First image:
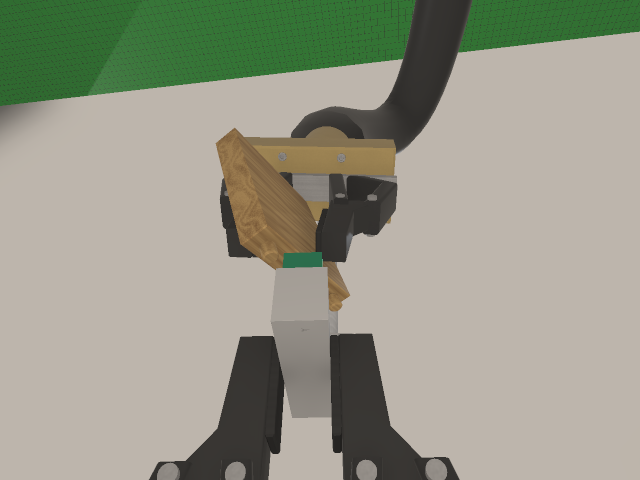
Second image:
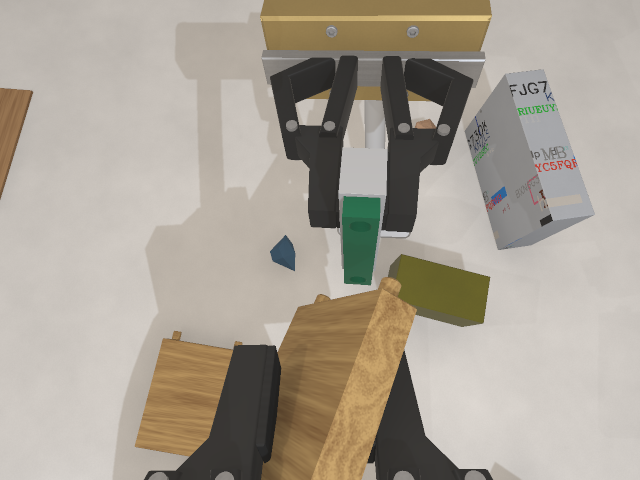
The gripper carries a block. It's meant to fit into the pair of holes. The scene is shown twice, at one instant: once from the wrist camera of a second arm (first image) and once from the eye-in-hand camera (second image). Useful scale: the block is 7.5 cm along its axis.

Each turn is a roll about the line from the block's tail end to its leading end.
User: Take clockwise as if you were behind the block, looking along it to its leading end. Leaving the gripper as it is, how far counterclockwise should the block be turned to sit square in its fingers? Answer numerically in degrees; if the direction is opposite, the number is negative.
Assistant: 31
